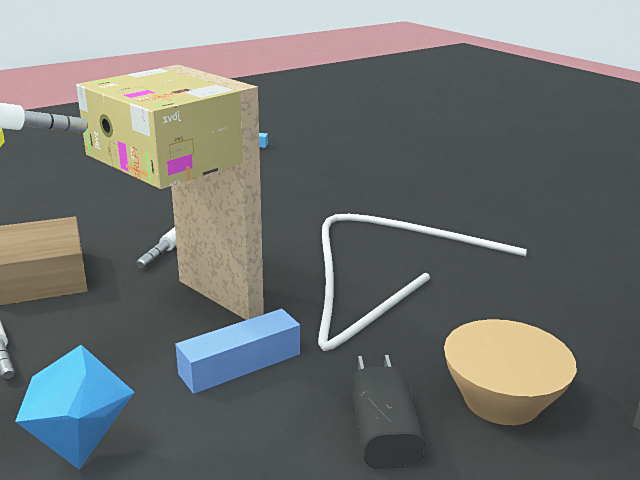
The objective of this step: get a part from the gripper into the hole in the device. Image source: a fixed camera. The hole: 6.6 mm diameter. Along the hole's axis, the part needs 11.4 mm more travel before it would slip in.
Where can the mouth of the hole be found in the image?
(106, 125)
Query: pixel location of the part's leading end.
(85, 125)
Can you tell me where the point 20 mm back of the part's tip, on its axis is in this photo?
(42, 120)
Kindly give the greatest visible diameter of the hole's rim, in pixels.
15
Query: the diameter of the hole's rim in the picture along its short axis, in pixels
7
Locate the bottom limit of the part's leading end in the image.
(85, 130)
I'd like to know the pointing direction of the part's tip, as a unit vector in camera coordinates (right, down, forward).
[0.65, -0.02, 0.76]
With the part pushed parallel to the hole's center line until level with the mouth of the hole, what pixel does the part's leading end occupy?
(108, 120)
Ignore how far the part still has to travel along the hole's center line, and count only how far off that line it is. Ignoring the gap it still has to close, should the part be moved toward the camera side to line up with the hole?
No
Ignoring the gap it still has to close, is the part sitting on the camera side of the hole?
Yes
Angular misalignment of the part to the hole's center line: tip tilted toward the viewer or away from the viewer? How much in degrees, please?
6° away
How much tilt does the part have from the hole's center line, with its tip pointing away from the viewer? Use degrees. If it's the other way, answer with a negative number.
6
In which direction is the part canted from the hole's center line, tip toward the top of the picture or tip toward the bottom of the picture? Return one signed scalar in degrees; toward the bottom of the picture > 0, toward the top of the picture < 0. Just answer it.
18
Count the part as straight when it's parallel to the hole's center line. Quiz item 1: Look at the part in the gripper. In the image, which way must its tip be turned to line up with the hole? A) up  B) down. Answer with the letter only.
A
